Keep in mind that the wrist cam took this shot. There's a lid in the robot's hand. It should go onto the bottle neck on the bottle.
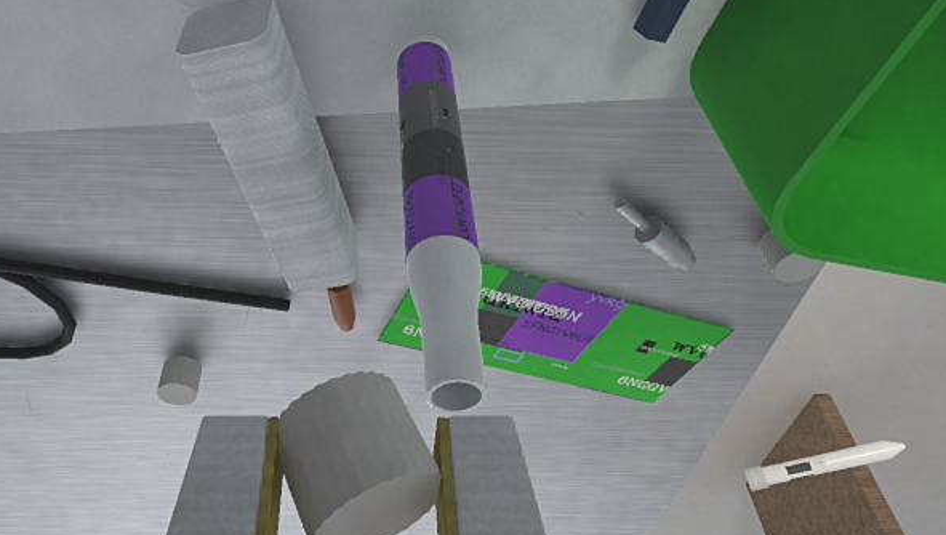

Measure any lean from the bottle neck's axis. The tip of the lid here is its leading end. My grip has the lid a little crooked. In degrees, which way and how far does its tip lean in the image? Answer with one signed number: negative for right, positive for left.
24°

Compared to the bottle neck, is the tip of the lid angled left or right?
Left.

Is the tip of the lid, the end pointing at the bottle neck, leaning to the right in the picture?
No

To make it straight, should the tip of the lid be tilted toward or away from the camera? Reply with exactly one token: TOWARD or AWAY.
AWAY

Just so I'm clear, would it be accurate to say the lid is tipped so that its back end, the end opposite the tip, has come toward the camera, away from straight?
No

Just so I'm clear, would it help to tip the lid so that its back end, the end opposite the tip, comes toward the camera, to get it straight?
Yes

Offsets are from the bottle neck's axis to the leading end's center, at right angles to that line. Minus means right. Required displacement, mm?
-18 mm

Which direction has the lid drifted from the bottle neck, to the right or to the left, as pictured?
It has drifted to the left.

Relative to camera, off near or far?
Near

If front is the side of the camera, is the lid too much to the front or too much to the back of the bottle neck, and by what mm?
Too much to the front, 35 mm.

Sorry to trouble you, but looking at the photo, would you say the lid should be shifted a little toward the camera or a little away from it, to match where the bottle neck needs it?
away
